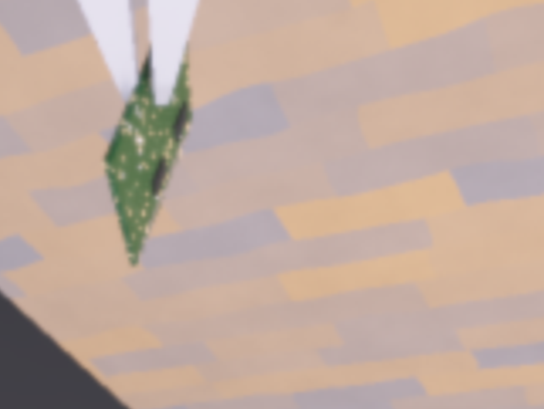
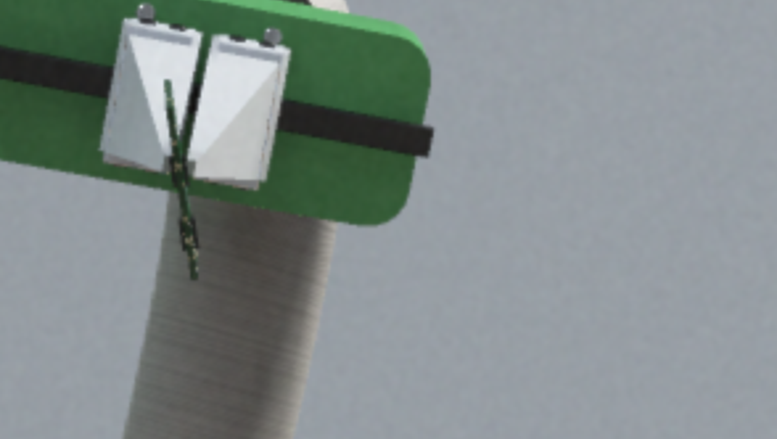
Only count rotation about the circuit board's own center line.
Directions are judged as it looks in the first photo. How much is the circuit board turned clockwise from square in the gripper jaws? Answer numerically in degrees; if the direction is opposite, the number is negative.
19
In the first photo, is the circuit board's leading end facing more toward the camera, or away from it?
Away
